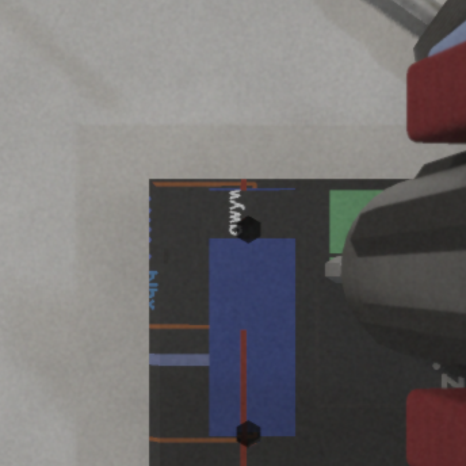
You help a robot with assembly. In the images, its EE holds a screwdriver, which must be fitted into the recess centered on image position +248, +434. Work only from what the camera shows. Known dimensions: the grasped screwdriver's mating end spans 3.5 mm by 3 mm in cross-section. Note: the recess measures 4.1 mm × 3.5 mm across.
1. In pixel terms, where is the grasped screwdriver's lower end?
(336, 269)
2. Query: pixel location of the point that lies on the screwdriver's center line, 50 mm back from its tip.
(446, 267)
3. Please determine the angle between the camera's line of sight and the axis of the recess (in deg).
8 degrees
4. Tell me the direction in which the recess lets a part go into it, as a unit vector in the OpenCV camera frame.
[0.02, 0.00, 1.00]
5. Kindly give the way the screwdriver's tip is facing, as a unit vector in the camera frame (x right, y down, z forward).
[-0.13, 0.01, 0.99]
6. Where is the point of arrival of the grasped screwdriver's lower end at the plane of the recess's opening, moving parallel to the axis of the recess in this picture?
(331, 269)
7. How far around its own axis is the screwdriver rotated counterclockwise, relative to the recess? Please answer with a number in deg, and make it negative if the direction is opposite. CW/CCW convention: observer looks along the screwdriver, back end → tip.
0
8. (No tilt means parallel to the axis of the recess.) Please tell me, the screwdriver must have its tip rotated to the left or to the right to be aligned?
To the right.
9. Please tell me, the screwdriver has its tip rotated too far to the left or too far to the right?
Too far to the left.
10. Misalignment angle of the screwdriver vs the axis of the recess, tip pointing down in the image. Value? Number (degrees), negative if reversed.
0
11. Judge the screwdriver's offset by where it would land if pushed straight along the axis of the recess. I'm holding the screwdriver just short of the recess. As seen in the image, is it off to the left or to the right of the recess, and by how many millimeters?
To the right, 12.0 mm
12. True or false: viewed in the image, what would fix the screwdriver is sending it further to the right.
False
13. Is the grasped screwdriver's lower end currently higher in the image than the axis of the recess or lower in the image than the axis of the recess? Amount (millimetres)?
Higher, 23.7 mm
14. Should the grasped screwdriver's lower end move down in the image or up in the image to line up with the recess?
Down
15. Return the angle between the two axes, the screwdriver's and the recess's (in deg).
9 degrees
